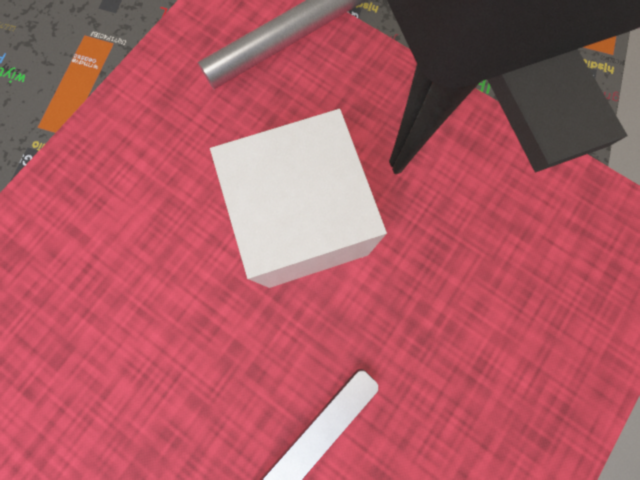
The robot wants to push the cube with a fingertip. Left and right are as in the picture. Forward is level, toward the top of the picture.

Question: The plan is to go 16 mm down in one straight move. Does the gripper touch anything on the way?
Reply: No.
